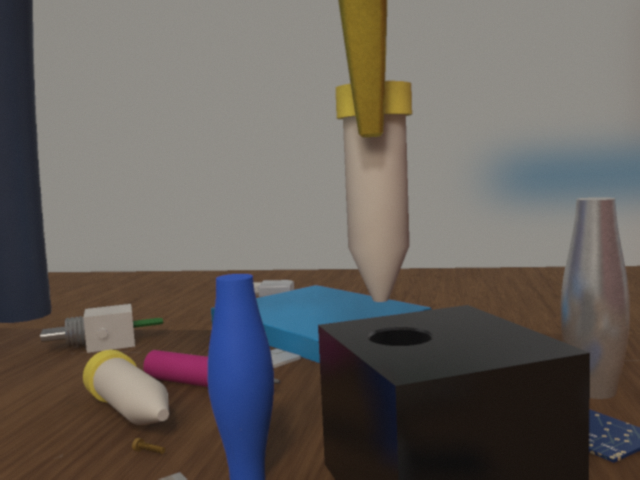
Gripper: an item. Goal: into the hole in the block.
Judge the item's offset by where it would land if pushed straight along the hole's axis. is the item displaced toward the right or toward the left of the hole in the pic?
toward the left

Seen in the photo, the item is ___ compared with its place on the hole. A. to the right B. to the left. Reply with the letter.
B

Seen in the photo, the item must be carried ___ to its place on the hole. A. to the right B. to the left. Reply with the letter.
A
